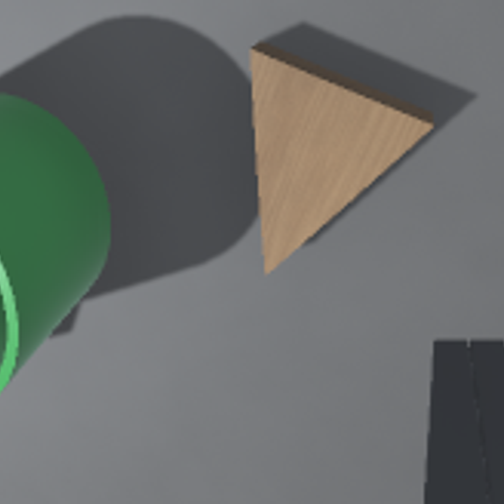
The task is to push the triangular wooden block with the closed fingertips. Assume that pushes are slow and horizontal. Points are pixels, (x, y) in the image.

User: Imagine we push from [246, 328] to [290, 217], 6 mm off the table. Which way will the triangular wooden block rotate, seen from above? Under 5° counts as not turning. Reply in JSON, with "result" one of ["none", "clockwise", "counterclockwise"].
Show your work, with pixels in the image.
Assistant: In the image, it goes mostly up.
The center of mass is at [318, 146].
The push's line passes through the center of mass.
Pushing up, through the center of mass, slides it with almost no turn.
Answer: {"result": "none"}
